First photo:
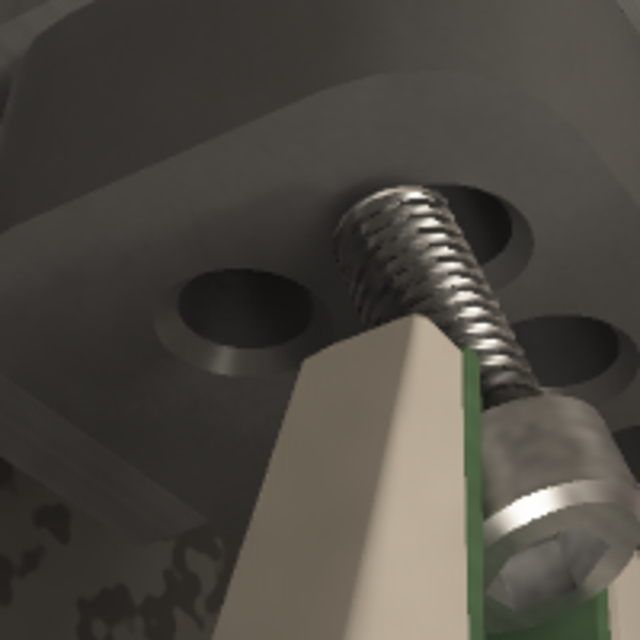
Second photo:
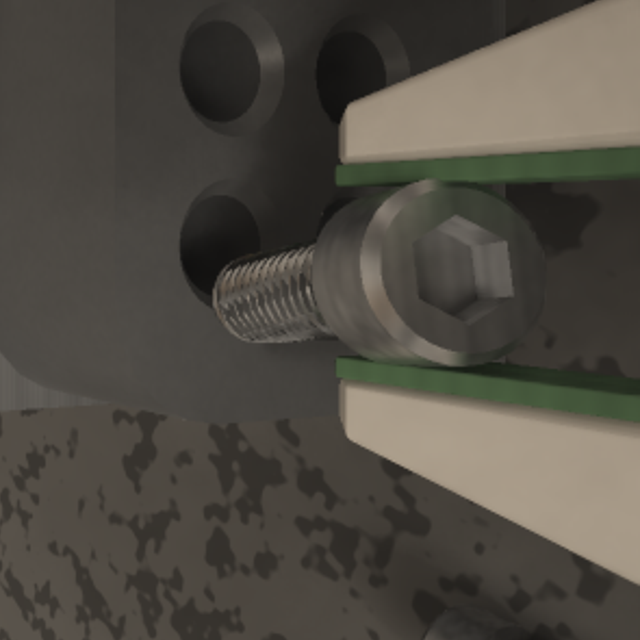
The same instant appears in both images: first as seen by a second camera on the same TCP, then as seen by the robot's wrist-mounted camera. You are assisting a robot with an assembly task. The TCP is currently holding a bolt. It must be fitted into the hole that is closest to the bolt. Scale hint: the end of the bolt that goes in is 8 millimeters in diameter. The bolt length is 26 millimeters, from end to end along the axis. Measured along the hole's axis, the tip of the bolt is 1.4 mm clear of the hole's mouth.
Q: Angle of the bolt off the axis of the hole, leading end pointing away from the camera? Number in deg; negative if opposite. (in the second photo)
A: 19
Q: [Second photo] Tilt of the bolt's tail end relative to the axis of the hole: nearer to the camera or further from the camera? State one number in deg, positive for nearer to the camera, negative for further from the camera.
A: 19
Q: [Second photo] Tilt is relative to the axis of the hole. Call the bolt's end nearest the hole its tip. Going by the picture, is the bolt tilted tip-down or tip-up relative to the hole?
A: tip-down
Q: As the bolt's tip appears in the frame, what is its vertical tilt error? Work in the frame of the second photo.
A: Tip tilted down
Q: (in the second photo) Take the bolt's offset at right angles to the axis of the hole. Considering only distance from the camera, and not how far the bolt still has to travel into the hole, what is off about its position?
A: It is too far from the camera
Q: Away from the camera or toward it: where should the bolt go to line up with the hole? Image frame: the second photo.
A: Toward it
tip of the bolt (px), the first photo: (390, 227)
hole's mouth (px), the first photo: (442, 245)
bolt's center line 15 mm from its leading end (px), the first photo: (472, 404)
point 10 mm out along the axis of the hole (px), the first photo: (441, 370)
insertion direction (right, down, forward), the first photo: [-0.07, -0.70, 0.71]
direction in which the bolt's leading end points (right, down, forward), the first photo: [-0.41, -0.63, 0.66]
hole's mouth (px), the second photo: (233, 246)
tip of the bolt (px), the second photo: (253, 299)
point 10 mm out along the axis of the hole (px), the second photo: (329, 248)
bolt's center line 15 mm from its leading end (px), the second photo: (355, 284)
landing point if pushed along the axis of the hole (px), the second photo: (241, 298)
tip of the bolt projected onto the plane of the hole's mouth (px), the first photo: (391, 210)
